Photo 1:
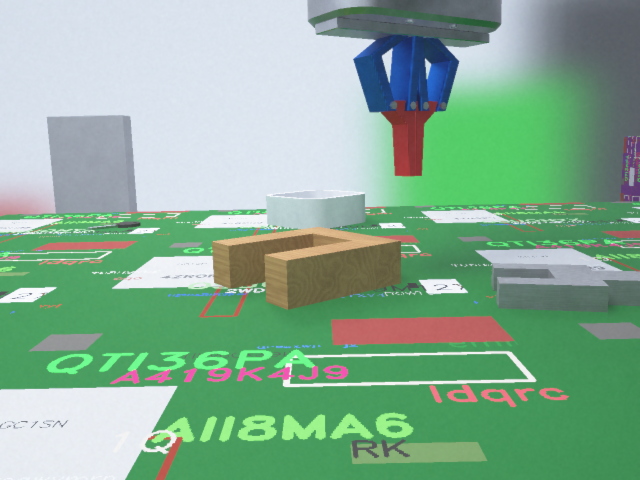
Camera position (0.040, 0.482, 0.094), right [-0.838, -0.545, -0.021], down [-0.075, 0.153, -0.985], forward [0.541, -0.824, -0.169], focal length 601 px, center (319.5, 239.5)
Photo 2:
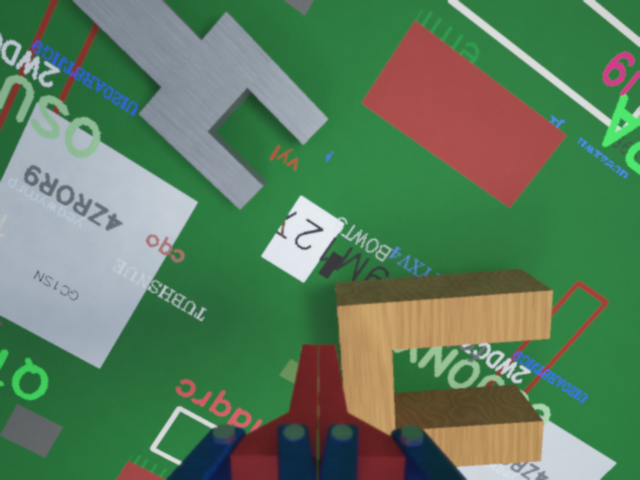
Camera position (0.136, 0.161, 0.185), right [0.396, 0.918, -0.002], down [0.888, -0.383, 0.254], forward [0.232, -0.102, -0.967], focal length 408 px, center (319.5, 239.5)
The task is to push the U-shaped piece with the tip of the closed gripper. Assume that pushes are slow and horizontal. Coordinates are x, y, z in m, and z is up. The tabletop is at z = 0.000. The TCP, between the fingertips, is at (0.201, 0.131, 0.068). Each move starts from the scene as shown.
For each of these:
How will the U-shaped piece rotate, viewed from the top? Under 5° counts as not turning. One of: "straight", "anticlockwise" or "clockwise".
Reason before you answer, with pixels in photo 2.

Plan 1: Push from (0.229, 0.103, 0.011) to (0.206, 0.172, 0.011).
Center of mass: (422, 371)
Path: (287, 365) to (406, 270)
Looking along the push, its line passes 0.044 m left of the center of mass.
Pushing on the left turns it clockwise.
Answer: clockwise

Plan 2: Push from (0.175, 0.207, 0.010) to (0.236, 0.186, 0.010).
Center of mass: (422, 371)
Path: (457, 174) to (456, 314)
Looking along the push, its line passes 0.017 m left of the center of mass.
Pushing on the left turns it clockwise.
Answer: clockwise

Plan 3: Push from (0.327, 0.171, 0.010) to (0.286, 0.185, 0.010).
Center of mass: (422, 371)
Path: (484, 474) to (486, 402)
Looking along the push, its line passes 0.032 m right of the center of mass.
Pushing on the right turns it counterclockwise.
Answer: anticlockwise

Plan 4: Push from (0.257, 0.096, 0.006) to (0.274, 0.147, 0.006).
Center of mass: (422, 371)
Path: (298, 409) to (404, 402)
Looking along the push, its line passes 0.022 m right of the center of mass.
Pushing on the right turns it counterclockwise.
Answer: anticlockwise

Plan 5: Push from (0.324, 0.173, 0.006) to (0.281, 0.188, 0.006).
Center of mass: (422, 371)
Path: (483, 461) to (485, 386)
Looking along the push, its line passes 0.033 m right of the center of mass.
Pushing on the right turns it counterclockwise.
Answer: anticlockwise

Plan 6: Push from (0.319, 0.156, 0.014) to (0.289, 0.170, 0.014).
Center of mass: (422, 371)
Path: (453, 478) to (462, 421)
Looking along the push, its line passes 0.022 m right of the center of mass.
Pushing on the right turns it counterclockwise.
Answer: anticlockwise
